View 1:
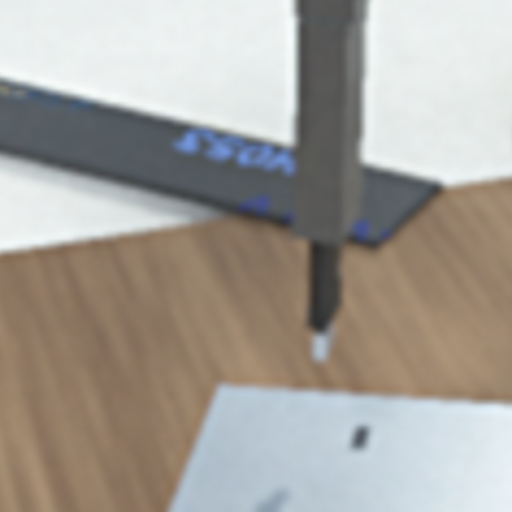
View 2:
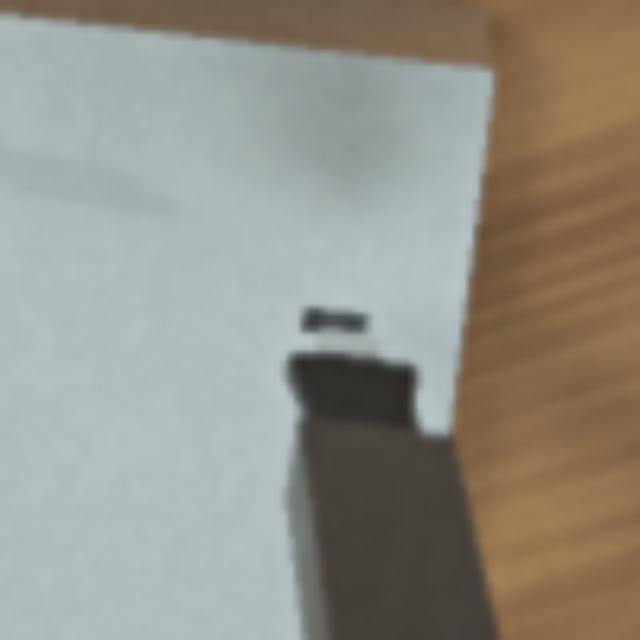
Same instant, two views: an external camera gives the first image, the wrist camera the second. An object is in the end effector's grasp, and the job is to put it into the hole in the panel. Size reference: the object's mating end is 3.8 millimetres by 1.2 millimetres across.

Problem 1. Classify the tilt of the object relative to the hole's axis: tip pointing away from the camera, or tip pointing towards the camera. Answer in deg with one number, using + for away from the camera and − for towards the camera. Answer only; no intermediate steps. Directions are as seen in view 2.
-3
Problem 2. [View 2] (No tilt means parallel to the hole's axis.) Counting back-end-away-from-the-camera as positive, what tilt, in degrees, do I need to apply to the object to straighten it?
-3 degrees
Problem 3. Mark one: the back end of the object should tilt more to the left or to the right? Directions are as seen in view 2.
left
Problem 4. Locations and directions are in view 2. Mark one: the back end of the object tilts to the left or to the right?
right
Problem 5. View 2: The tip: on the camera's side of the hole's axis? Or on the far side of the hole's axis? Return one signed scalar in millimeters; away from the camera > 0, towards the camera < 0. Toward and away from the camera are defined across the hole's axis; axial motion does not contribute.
-3.8
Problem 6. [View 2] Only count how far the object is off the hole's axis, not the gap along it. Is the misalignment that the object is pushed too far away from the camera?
No
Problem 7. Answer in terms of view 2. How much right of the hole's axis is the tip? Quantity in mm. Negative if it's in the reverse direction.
0.6
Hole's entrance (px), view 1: (360, 437)
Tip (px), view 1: (323, 352)
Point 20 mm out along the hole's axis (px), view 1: (356, 279)
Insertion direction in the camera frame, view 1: [-0.01, 0.84, 0.54]
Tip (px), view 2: (345, 339)
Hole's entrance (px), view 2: (335, 322)
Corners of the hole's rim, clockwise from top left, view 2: (303, 306), (369, 313), (367, 338), (301, 332)
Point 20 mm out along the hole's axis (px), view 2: (339, 467)
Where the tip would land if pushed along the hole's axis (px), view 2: (342, 267)
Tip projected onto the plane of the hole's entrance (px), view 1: (325, 434)
